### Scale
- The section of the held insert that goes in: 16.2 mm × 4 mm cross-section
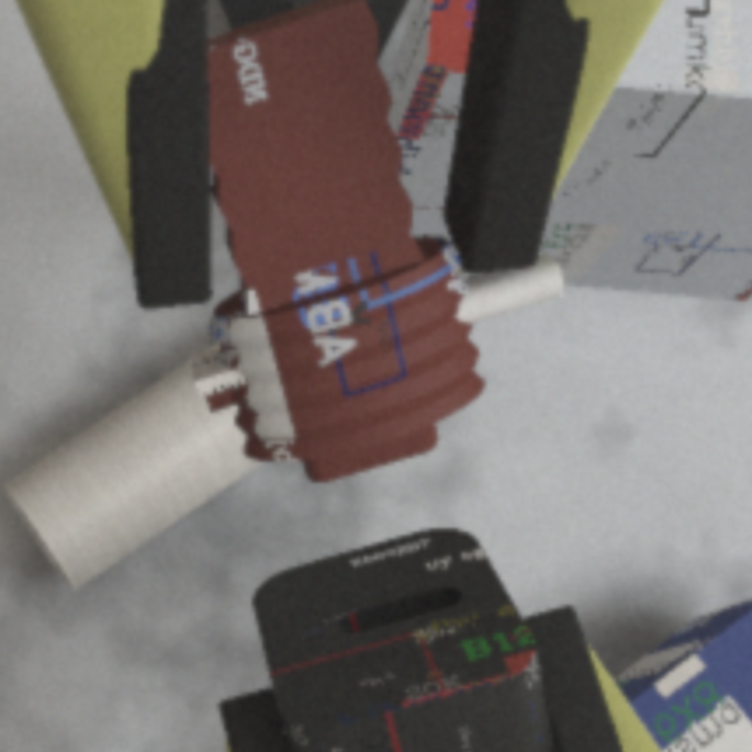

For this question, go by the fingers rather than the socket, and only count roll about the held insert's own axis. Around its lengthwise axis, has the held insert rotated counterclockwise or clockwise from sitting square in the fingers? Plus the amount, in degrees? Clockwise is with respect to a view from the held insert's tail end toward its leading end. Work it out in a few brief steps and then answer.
Across its leading end, its midline runs from (311, 479) to (435, 442)
Square in the fingers, that would run from (311, 479) to (434, 442)
So it's rolled about 1° clockwise
Answer: Clockwise, 1 deg

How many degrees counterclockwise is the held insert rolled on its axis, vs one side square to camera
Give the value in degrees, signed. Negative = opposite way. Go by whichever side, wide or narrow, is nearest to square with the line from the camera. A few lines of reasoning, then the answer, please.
Across its leading end, its midline runs from (311, 479) to (435, 442)
Square to the camera, that would run from (310, 476) to (436, 445)
So it's rolled about 6° counterclockwise
Answer: 6

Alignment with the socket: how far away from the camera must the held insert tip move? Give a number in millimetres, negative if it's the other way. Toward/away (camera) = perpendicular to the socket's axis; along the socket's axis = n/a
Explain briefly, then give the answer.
Leading end at (372, 461), socket at (399, 610)
Gap along the axis ≈ 27.4 mm
Pushed straight in, it lands at (414, 641)
Its miss has a component of 34.1 px toward the camera
Scale that way ≈ 4.41 px/mm
Offset = 34.1 / 4.41 = 7.7 mm
Answer: 7.7

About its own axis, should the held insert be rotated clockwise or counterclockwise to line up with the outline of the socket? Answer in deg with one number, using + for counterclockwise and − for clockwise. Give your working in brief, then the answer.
Across its leading end, its midline runs from (311, 479) to (435, 442)
Matched to the socket, that would run from (311, 479) to (435, 442)
So it's rolled about 0°
Answer: 0

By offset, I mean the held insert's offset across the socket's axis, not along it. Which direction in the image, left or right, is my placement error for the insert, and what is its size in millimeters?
Right, 1.0 mm

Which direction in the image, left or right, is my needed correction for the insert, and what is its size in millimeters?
Left, 1.0 mm
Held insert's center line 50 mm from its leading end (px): (270, 30)
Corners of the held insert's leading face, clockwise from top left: (308, 472), (431, 436), (439, 449), (313, 486)
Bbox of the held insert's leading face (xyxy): [308, 436, 439, 486]
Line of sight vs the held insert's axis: 63 deg
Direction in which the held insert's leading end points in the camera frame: [0.30, 0.82, 0.48]
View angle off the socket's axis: 55 deg
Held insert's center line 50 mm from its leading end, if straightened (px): (272, 31)
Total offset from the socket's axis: 7.8 mm
